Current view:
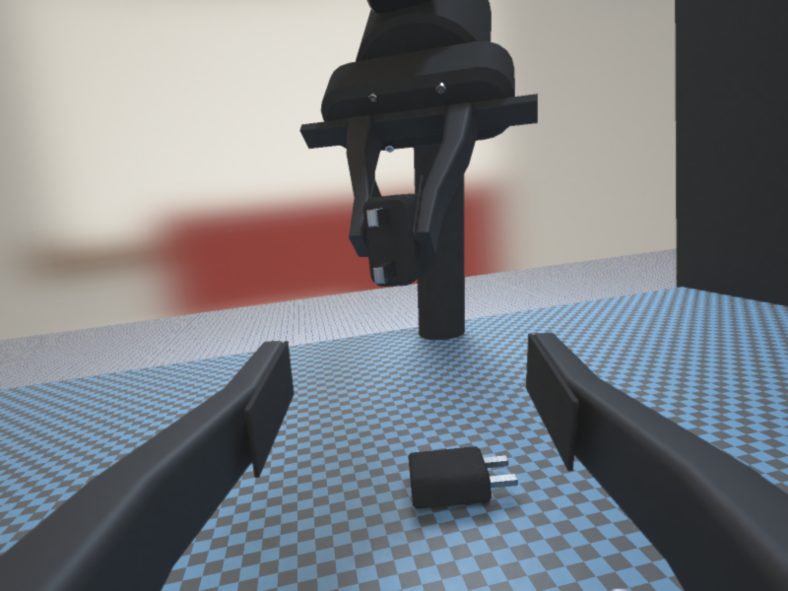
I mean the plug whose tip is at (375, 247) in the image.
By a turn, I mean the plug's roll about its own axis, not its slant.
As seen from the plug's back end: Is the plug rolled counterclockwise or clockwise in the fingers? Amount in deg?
Clockwise, 2 deg

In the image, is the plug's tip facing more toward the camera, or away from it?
Toward
